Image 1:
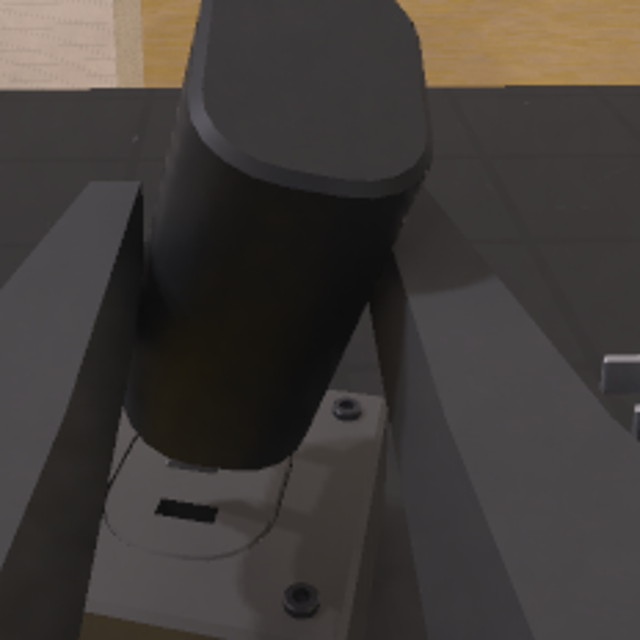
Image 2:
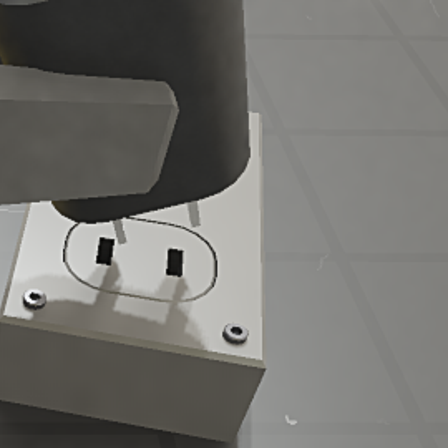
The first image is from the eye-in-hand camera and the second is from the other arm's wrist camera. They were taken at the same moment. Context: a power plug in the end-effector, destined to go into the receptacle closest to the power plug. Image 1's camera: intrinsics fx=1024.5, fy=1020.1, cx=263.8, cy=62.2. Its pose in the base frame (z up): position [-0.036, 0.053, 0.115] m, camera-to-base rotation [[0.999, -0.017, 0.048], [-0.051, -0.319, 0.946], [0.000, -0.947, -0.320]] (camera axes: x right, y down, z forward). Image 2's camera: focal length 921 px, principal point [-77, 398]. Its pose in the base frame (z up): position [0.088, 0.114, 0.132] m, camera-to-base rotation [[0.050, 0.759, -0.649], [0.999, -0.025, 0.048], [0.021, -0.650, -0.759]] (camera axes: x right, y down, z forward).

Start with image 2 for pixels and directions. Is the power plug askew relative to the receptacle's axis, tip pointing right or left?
Right
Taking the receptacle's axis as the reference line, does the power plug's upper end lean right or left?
Left
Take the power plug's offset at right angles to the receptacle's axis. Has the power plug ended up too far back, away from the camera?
Yes
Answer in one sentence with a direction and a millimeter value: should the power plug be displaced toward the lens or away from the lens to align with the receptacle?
It should be displaced 1.0 mm toward the lens.
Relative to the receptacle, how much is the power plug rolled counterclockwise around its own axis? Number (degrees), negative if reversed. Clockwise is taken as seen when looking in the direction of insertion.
13
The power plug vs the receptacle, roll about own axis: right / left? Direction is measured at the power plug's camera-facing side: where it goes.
Right
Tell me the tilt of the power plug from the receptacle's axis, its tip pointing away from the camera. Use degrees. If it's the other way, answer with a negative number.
19
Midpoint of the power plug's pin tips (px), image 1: [196, 421]
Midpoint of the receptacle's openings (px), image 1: [201, 476]
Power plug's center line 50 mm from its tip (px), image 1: [283, 153]
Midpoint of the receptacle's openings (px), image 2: [139, 256]
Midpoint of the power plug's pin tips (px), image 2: [156, 222]
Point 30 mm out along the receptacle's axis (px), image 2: [177, 111]
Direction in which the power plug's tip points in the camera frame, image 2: [0.33, 0.43, 0.84]
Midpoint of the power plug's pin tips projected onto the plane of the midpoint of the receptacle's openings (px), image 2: [147, 254]
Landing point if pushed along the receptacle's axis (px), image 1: [197, 467]
